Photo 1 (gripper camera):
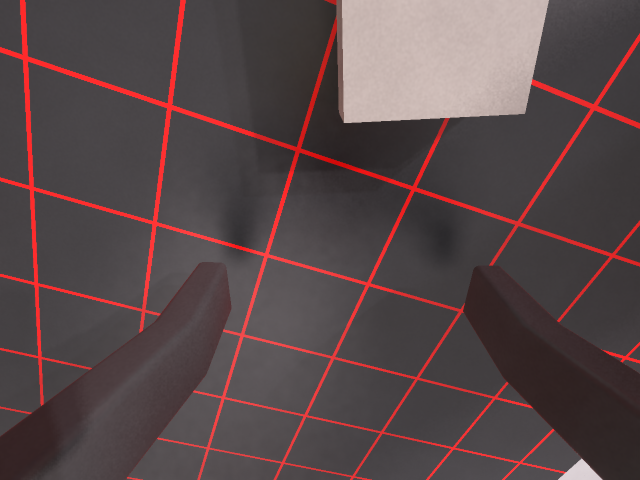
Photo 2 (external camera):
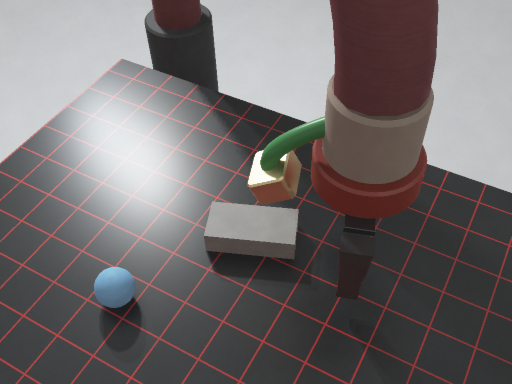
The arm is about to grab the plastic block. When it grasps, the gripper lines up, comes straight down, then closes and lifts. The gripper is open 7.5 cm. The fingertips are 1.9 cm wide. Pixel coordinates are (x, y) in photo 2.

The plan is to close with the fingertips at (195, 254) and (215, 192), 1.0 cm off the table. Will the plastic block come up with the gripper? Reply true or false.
true
